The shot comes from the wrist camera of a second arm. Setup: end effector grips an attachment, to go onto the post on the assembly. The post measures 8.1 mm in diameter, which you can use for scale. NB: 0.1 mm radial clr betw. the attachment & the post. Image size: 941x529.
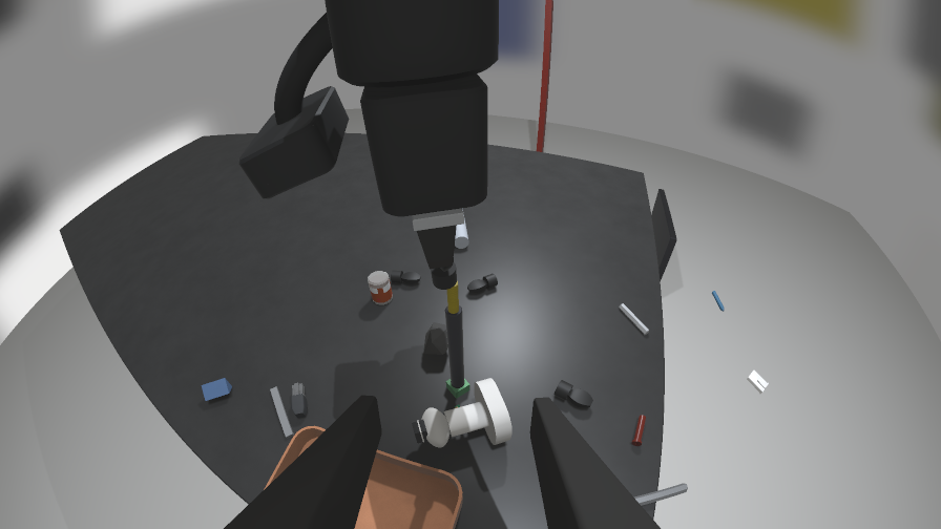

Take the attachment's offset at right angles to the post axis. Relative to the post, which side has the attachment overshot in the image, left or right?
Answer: Left
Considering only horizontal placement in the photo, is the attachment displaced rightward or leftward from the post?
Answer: It's displaced leftward.
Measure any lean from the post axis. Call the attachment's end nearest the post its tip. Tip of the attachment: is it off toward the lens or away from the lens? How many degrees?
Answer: Away from the lens, 8°
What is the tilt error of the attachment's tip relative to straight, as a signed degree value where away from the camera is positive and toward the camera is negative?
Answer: +8°
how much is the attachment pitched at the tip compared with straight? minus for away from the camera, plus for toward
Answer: -8°
